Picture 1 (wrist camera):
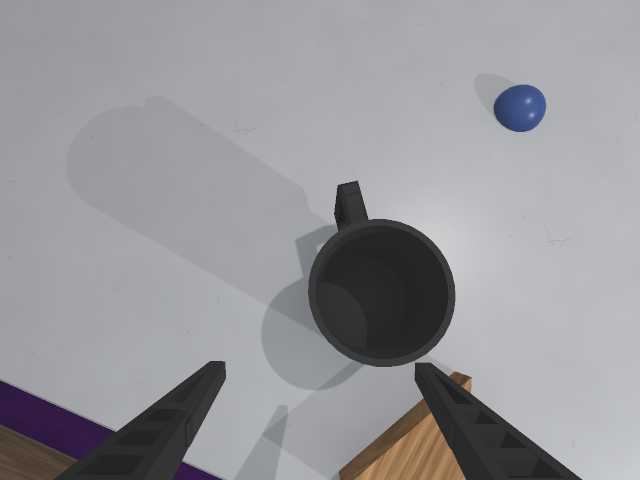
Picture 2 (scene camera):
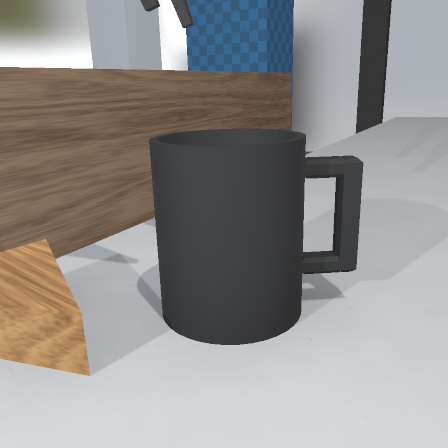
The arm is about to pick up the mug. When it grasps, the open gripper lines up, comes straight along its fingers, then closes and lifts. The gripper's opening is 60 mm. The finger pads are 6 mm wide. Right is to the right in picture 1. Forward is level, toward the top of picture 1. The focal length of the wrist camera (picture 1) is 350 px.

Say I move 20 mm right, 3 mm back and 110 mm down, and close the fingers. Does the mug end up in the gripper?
No

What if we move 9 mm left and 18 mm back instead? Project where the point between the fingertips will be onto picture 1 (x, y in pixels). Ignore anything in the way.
(290, 431)

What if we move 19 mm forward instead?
(320, 309)

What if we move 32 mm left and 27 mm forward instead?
(224, 286)

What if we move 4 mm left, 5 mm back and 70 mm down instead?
(312, 362)

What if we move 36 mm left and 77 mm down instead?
(252, 351)

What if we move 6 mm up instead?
(320, 373)

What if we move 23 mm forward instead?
(320, 298)

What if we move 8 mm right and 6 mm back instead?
(344, 389)
